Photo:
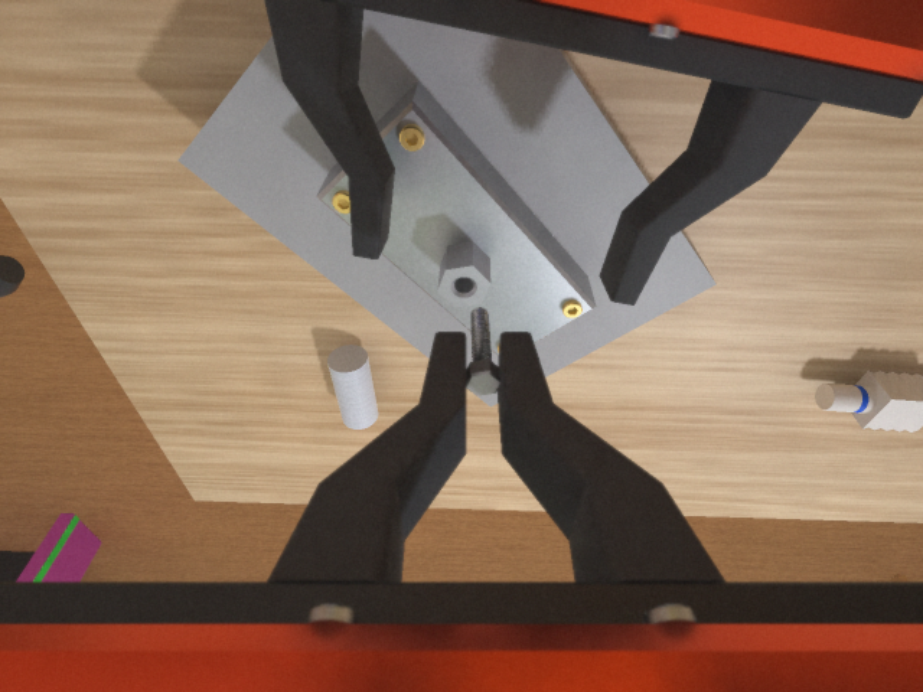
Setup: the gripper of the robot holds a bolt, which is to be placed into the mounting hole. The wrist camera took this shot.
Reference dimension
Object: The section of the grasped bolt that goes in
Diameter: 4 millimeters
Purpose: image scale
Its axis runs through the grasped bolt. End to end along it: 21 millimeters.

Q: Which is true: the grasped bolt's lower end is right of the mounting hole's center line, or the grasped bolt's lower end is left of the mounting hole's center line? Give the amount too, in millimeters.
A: right, 4 mm

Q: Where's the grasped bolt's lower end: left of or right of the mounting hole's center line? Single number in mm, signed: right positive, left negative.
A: +4

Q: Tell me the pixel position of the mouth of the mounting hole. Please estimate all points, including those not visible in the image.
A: (463, 287)

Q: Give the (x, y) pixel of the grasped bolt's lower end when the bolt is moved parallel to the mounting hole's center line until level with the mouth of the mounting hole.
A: (479, 247)

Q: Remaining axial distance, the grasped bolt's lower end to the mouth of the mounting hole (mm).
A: 27 mm

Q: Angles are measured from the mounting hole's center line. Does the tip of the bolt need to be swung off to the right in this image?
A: Yes.

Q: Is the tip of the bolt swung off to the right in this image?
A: No.

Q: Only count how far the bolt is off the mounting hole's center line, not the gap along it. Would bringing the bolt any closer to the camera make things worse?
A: Yes

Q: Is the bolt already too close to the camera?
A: Yes

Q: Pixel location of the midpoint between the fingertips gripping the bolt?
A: (482, 361)

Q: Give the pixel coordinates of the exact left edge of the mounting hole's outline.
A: (454, 287)

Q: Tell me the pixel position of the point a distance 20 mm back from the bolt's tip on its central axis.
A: (483, 382)
